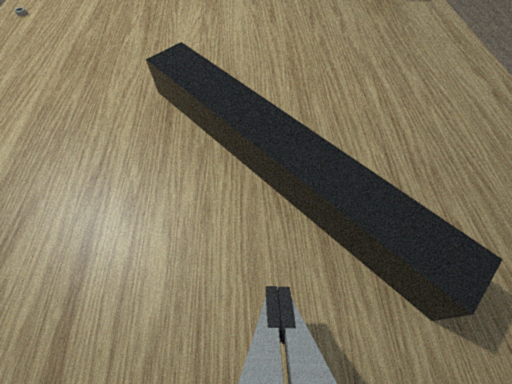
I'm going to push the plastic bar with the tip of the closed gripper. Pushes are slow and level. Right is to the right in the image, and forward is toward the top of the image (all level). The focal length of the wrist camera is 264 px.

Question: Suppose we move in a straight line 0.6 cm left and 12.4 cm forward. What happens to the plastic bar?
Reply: It slides, and turns clockwise by about 10° (seen from above).

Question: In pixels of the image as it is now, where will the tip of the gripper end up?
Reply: (261, 106)

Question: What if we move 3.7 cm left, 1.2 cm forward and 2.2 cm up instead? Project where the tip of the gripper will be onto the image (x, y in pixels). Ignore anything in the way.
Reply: (191, 251)
